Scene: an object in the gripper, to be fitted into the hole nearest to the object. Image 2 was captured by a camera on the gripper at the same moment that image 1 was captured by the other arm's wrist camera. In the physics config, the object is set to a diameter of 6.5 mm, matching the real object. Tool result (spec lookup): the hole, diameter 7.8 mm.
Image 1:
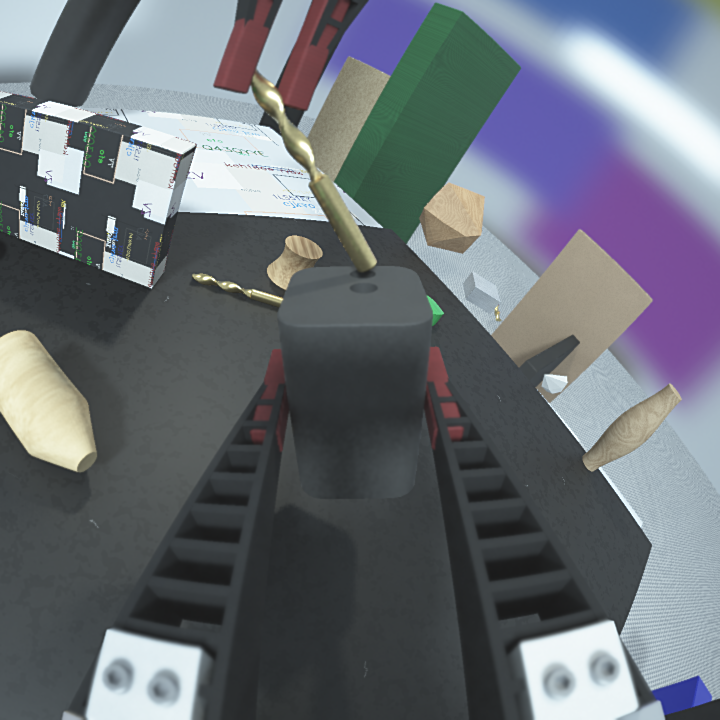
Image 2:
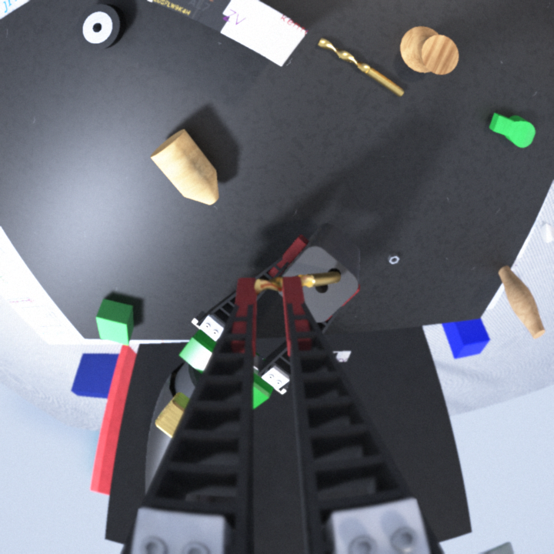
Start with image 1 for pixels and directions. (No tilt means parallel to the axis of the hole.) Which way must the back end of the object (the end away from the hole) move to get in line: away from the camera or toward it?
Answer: Away from the camera
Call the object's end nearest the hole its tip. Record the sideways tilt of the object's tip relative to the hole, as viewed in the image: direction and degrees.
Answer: Right, 27°
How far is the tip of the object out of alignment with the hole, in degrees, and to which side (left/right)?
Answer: 27 degrees, right
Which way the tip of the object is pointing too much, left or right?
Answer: It points too much to the right.
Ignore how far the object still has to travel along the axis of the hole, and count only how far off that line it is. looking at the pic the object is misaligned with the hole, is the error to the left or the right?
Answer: to the right
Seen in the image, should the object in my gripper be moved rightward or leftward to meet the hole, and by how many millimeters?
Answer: Leftward, 2 mm
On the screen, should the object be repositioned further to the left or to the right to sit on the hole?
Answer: It should be repositioned further to the left.
